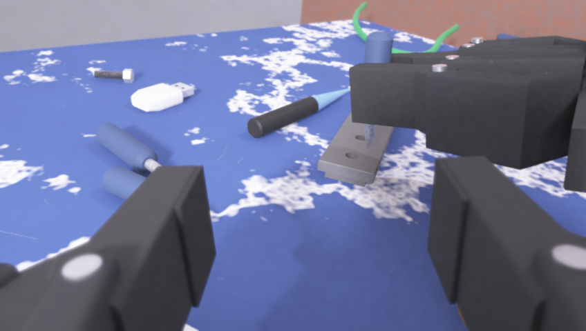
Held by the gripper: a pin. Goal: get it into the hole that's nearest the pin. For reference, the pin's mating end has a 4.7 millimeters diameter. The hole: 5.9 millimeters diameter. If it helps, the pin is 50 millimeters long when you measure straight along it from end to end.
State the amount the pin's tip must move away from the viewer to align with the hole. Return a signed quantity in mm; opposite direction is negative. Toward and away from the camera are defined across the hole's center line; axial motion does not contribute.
1.5
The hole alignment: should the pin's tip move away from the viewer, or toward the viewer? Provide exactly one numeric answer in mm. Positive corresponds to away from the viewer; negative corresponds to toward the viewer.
1.5
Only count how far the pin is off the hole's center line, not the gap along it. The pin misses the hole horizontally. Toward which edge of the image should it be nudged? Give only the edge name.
left
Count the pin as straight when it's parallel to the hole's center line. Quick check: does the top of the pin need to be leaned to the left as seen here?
No.
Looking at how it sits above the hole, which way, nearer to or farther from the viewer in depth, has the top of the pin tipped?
Away from the viewer
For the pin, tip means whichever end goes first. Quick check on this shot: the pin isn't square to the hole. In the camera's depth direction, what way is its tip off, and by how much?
Toward the camera, 3°
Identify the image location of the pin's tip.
(367, 148)
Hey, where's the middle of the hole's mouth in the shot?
(351, 155)
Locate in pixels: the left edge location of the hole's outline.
(345, 154)
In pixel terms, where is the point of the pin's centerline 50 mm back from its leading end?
(380, 33)
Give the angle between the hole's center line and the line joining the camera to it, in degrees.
63°
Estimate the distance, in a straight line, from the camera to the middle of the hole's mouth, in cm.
20.3 cm
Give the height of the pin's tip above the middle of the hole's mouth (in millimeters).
6.0 mm
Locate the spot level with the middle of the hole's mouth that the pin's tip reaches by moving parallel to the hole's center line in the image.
(365, 159)
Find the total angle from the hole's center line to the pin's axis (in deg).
6°
